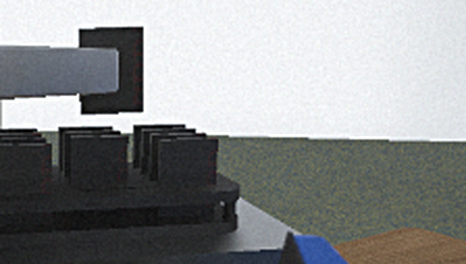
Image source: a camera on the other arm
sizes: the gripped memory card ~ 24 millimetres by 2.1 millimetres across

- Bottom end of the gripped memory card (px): [111, 113]
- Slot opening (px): [105, 189]
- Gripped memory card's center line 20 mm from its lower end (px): [111, 60]
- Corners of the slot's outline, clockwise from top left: [74, 190], [134, 187], [136, 188], [76, 191]
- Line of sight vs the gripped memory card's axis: 81°
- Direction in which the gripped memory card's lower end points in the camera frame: [0.03, 0.97, 0.24]
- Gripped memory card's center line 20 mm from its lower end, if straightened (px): [113, 60]
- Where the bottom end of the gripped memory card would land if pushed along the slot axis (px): [110, 193]
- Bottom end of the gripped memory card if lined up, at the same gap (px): [107, 111]
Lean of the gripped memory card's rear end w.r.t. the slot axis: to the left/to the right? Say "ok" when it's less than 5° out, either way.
ok
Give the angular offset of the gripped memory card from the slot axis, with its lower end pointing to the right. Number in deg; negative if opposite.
2
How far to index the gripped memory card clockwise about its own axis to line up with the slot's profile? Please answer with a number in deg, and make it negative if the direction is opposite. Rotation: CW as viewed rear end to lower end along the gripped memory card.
-7
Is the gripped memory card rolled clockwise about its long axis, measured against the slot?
Yes
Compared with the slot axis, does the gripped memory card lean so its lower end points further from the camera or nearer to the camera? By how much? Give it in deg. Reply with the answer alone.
Further, 1°
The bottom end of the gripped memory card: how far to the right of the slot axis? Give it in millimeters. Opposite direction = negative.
1.7
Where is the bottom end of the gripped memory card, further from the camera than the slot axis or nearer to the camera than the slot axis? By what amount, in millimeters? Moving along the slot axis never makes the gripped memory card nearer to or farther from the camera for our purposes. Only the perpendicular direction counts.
Unclear from this view: somewhere between 17.0 mm nearer and 3.0 mm nearer. A closer look or another angle would help.
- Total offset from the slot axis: 6.2 mm
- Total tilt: 2°
